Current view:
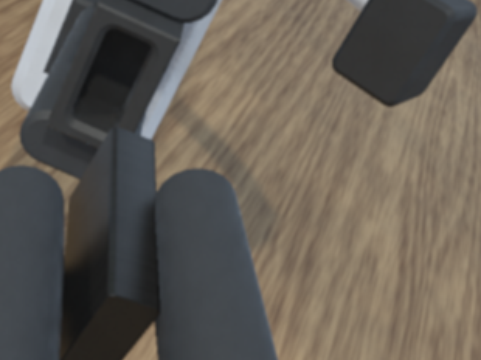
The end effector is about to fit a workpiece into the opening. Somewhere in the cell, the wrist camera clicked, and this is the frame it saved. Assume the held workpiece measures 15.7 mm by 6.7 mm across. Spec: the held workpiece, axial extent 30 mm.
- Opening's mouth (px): (110, 85)
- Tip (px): (110, 172)
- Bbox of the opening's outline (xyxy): [67, 27, 155, 139]
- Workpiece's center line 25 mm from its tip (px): (107, 310)
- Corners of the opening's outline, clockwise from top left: (107, 27), (155, 49), (112, 139), (67, 119)
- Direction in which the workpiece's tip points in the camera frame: [0.03, -0.69, 0.73]
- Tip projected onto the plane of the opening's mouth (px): (126, 118)
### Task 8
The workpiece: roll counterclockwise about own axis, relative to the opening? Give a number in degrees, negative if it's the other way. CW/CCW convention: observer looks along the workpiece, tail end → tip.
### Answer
-3
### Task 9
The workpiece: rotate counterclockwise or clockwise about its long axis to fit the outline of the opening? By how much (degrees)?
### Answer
Counterclockwise, 3°
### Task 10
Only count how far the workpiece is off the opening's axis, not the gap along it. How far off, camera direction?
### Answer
4.5 mm too far from the camera.
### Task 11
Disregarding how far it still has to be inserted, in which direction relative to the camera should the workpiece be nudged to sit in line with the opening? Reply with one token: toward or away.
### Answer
toward
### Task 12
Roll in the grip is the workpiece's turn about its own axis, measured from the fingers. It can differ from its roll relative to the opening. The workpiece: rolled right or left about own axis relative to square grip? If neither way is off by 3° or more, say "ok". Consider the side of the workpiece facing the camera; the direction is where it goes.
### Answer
Right
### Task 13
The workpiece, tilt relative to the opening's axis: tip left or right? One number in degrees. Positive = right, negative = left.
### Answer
-10
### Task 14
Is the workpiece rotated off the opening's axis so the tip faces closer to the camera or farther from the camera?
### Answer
Closer
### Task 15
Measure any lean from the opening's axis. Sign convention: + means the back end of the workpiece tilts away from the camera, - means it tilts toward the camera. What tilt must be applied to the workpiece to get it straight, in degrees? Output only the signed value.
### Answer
-10
